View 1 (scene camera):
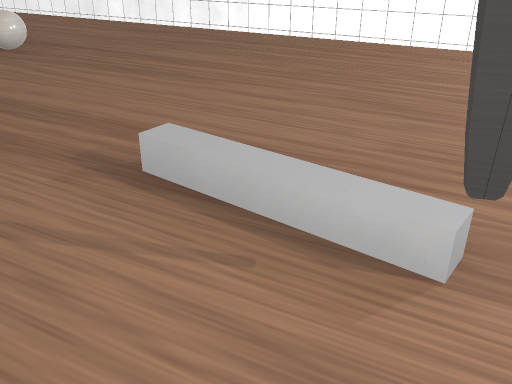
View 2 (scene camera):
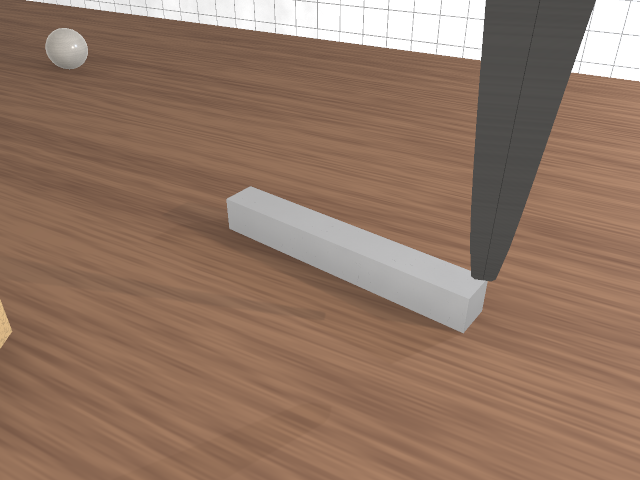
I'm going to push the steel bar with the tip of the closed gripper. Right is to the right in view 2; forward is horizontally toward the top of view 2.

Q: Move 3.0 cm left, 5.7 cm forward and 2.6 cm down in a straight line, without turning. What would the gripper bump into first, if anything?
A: The steel bar
